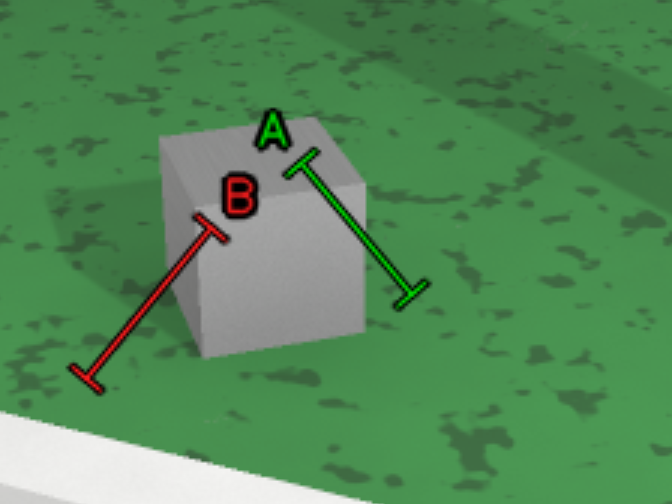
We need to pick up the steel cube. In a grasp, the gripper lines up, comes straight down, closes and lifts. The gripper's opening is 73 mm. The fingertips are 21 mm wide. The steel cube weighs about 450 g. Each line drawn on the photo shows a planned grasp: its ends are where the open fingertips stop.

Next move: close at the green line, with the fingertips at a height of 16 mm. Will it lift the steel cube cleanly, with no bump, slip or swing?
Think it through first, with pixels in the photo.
Open fingertips: (301, 163) and (411, 294)
Way in: clear.
The fingers overlap it by 22 mm from their tips.
Width at the pads: 38 mm
Once gripped, the pads press on it head-on.
Weight: about 450 g
Center of mass: (260, 233), 18 mm horizontally from the middle of where it's gripped
The pads can hold that.
Answer: Yes.
